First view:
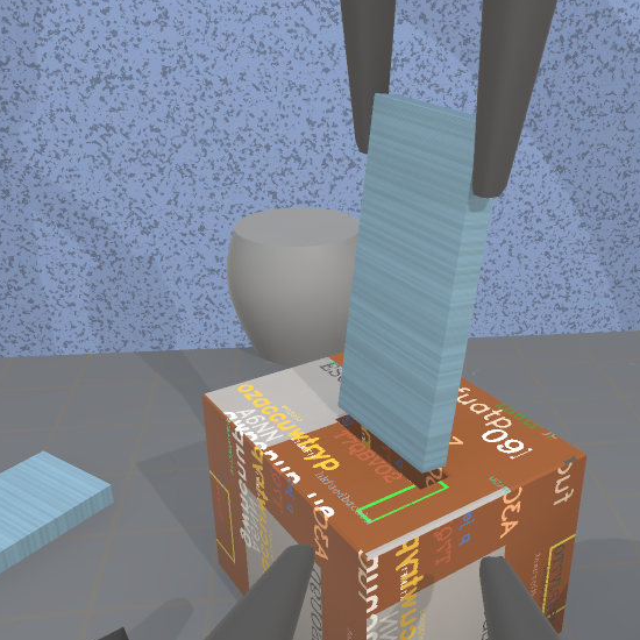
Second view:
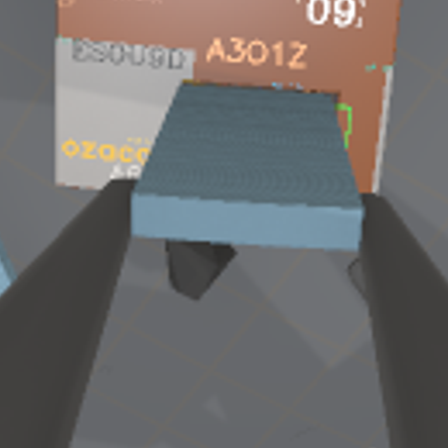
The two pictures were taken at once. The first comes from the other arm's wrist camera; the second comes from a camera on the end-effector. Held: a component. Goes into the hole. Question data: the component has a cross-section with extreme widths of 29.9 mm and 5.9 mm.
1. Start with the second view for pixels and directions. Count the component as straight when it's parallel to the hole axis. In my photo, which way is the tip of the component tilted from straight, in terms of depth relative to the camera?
Away from the camera

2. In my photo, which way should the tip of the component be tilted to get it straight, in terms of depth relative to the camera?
Toward the camera

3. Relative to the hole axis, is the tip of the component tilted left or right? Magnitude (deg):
left, 1 degree

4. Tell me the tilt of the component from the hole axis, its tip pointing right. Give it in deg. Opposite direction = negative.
-1

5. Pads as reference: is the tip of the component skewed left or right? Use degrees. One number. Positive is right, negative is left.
0

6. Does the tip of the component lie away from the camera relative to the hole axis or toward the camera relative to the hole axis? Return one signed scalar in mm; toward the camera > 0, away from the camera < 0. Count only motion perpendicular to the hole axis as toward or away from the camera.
0.6

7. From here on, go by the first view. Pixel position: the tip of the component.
[388, 435]

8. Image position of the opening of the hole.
[388, 444]

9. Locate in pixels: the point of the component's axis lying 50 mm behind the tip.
[423, 199]

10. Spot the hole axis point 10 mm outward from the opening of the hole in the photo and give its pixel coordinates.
[389, 403]

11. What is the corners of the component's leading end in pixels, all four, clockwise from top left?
[337, 406], [359, 401], [445, 467], [421, 474]

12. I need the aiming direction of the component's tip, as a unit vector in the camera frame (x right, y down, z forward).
[-0.14, 0.92, 0.36]

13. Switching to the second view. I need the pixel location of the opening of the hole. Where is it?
[259, 104]

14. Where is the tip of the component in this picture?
[254, 103]

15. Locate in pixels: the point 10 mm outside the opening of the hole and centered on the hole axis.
[257, 123]

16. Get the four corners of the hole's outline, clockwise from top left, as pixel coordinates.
[182, 81], [338, 93], [334, 126], [180, 113]

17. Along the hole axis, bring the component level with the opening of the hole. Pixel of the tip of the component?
[254, 101]

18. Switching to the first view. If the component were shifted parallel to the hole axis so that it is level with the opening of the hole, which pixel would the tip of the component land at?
[388, 441]

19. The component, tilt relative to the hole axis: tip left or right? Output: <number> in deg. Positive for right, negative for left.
-7

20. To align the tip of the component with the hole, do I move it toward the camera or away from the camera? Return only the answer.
toward

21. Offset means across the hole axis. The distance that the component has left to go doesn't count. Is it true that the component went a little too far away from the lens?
Yes
